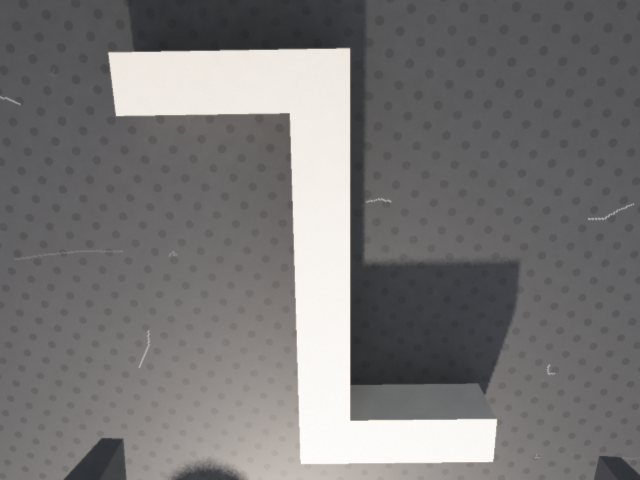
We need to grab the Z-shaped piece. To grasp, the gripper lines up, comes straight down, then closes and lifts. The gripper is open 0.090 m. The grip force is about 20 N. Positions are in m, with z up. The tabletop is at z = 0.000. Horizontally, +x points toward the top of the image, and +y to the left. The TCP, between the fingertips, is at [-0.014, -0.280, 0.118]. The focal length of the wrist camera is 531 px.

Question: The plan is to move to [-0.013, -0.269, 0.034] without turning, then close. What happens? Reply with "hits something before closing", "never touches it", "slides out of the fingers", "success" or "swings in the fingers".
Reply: never touches it

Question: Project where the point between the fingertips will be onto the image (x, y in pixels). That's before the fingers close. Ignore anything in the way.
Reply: [310, 297]

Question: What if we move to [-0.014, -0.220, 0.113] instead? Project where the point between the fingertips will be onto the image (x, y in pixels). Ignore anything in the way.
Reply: [60, 454]

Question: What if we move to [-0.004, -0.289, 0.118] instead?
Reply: [409, 430]

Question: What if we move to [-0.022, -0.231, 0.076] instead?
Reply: [169, 388]

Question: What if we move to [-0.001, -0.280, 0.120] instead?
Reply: [362, 423]
